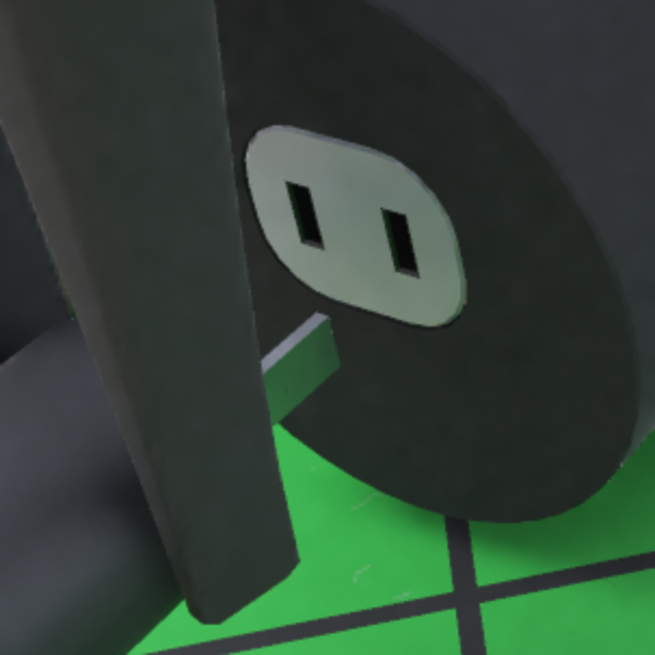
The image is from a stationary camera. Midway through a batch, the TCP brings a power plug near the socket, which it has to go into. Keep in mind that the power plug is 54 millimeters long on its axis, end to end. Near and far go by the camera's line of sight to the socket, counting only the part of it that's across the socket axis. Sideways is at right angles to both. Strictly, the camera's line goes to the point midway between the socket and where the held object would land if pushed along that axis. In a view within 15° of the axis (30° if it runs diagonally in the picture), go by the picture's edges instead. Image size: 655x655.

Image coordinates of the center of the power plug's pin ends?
x=281, y=320

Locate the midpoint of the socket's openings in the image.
x=352, y=229

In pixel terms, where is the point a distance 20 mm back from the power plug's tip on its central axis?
x=143, y=439

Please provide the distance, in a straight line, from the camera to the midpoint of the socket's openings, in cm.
20.7 cm

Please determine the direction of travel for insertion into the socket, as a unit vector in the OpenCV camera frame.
[0.48, -0.56, 0.67]

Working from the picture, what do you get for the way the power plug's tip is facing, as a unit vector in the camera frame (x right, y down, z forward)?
[0.48, -0.56, 0.67]

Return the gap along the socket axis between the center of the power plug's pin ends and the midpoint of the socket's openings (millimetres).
12.5

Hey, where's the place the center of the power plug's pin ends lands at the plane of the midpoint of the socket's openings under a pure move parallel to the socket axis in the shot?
x=358, y=254

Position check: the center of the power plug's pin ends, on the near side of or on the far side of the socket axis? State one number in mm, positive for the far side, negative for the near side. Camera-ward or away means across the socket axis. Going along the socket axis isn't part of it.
2.1

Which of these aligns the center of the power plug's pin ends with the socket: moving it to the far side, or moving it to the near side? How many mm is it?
2.1 mm to the near side
